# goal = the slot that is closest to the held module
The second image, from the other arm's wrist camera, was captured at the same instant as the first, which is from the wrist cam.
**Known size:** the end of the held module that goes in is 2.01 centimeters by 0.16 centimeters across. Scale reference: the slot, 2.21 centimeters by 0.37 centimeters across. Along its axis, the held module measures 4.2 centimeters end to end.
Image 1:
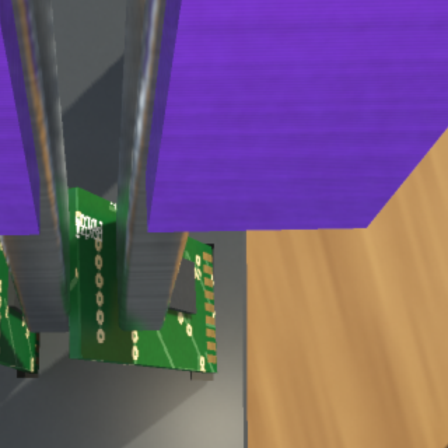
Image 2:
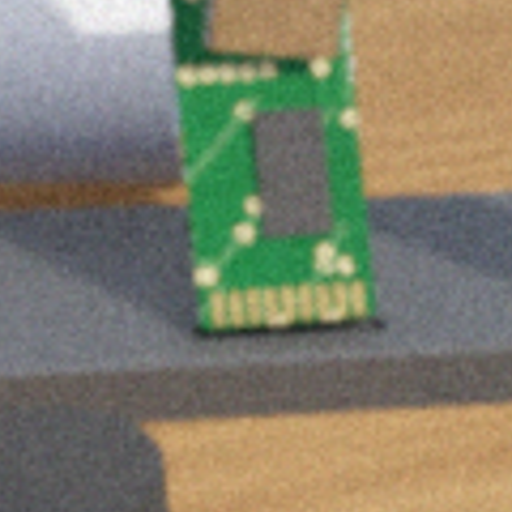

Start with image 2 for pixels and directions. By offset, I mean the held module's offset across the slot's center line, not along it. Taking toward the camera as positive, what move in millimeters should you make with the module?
-1 mm
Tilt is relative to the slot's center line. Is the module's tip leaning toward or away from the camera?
It's leaning toward the camera.
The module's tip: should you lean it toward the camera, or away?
away
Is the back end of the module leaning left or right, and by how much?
Left, 2°
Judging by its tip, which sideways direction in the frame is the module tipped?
Right
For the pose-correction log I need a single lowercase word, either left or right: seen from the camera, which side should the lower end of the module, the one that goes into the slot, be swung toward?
left
